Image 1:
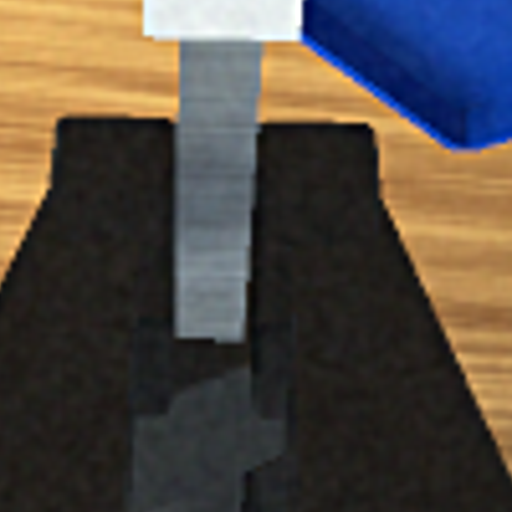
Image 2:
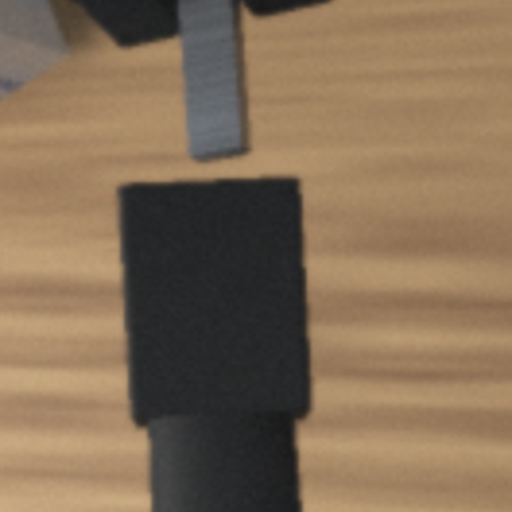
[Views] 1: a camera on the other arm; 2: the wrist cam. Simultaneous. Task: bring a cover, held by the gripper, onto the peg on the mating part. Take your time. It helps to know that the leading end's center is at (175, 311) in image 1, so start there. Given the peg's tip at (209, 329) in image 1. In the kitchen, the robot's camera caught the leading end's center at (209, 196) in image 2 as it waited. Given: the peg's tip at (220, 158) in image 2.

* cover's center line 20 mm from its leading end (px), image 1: (171, 419)
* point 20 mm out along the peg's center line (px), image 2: (235, 373)
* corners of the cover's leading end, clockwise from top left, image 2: (115, 183), (301, 174), (293, 209), (125, 217)
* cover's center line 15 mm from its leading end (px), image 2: (218, 354)
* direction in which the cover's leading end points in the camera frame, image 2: [-0.05, -1.00, -0.03]
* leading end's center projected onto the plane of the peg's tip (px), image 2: (207, 169)
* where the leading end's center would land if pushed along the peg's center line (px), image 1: (175, 296)
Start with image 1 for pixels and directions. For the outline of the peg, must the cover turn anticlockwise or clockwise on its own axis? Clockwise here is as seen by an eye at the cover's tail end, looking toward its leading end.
anticlockwise
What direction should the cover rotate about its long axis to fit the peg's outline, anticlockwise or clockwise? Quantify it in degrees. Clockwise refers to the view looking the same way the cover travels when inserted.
26 degrees anticlockwise
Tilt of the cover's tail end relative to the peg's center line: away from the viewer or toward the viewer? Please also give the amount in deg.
0 degrees
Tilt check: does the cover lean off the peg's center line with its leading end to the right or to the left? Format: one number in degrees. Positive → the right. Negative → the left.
+1
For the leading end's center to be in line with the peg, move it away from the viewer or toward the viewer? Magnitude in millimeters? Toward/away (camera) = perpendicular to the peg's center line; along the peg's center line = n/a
2.9 mm toward
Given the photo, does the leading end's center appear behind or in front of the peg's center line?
behind
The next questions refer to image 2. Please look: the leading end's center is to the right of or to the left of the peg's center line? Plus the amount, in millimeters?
1.3 mm left
